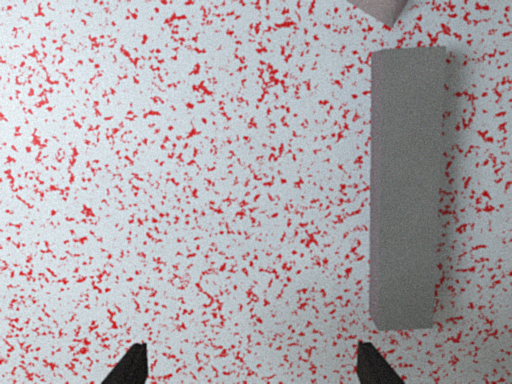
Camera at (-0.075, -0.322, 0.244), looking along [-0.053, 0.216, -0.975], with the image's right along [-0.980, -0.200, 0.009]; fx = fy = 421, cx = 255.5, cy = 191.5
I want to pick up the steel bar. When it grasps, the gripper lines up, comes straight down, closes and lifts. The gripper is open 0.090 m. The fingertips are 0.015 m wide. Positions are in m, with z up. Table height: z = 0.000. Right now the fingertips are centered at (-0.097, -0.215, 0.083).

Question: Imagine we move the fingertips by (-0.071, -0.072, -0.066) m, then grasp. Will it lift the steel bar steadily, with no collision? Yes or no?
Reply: Yes

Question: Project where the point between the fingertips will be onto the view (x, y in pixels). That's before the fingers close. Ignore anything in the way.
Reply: (403, 195)

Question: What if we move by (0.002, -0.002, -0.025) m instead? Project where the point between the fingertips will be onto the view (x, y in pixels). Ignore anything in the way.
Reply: (248, 322)

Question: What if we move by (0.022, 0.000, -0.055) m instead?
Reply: (214, 290)

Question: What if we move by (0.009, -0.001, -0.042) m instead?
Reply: (235, 304)

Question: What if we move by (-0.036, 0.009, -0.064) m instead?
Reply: (309, 314)
